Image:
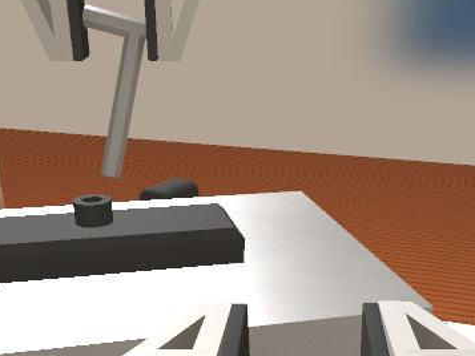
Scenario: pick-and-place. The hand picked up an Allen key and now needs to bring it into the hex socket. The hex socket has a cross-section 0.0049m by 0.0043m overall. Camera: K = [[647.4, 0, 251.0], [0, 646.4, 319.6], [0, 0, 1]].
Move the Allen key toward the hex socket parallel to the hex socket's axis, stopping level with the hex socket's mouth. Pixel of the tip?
x=112, y=198
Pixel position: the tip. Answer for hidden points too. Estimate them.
x=110, y=176
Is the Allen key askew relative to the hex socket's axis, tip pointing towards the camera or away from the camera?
towards
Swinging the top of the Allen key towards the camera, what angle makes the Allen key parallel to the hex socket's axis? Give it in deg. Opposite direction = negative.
10
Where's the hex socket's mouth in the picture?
x=92, y=199
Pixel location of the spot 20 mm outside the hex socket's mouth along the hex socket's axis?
x=82, y=105
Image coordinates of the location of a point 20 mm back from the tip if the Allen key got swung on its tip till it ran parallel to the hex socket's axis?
x=101, y=80
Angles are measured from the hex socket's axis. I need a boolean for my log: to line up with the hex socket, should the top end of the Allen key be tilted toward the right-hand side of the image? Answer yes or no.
no
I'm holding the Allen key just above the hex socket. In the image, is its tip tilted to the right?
No
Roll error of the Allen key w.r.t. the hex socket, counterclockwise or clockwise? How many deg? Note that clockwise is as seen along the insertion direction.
Unclear from this view: probably between 29 degrees clockwise and 3 degrees counterclockwise. A closer look or another angle would help.
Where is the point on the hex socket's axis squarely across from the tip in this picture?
x=89, y=177
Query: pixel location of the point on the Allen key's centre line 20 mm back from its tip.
x=126, y=82
